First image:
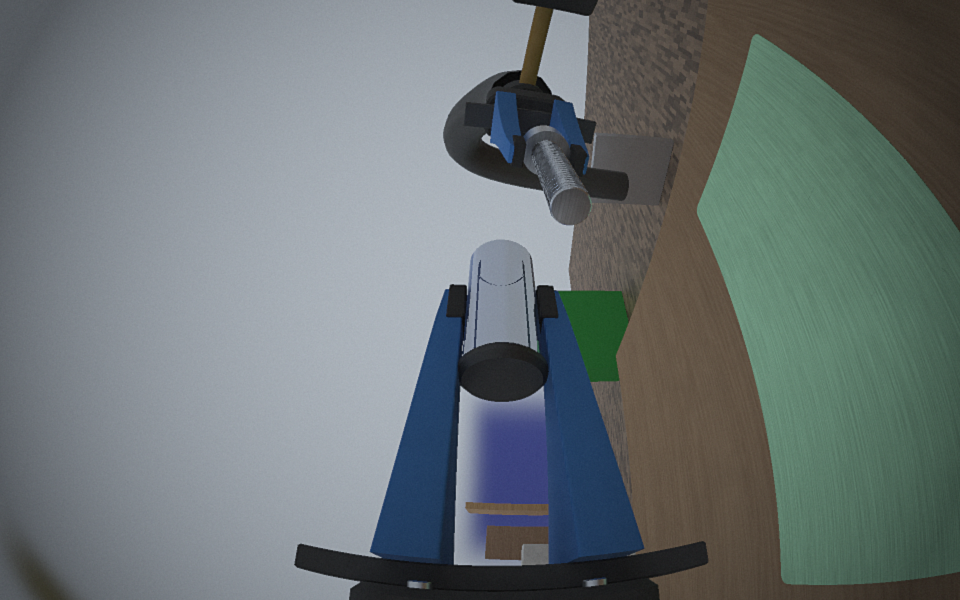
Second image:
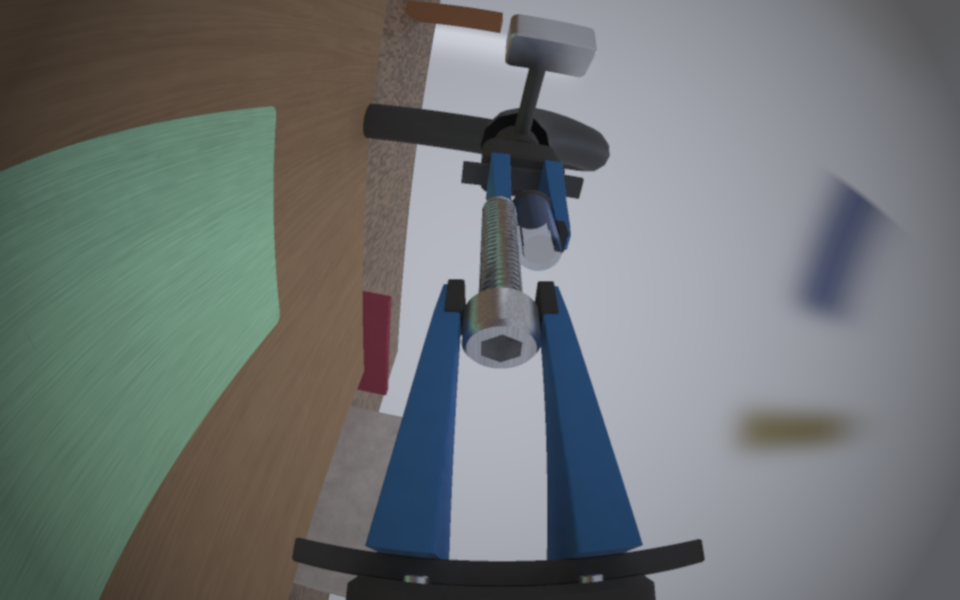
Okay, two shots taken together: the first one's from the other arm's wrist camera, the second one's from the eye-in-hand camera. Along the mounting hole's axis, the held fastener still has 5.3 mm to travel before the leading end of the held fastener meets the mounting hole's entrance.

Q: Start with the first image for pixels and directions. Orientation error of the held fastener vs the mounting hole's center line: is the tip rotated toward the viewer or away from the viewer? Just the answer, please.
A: Toward
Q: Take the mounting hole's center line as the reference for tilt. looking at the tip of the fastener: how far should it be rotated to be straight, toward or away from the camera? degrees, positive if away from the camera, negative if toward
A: +5°
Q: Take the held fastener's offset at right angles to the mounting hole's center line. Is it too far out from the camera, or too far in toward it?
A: Too far in toward the camera, 17.9 mm.
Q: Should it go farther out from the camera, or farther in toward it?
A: Farther out from the camera, 17.9 mm.
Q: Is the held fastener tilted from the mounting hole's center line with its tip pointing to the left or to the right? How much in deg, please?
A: Right, 2°
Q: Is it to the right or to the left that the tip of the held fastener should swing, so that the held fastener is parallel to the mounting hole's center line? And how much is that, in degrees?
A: Left, 2°
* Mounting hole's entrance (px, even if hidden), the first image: (501, 265)
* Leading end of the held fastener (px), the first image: (571, 207)
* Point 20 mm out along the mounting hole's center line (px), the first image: (500, 234)
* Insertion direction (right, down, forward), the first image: [-0.03, 0.70, -0.71]
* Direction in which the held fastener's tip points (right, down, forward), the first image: [-0.02, 0.63, -0.78]
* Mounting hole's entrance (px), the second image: (539, 252)
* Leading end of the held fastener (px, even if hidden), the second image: (498, 210)
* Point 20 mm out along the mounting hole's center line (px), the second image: (543, 275)
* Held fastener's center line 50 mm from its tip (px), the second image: (500, 283)
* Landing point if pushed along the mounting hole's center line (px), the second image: (498, 205)
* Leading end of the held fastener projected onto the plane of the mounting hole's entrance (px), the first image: (573, 215)
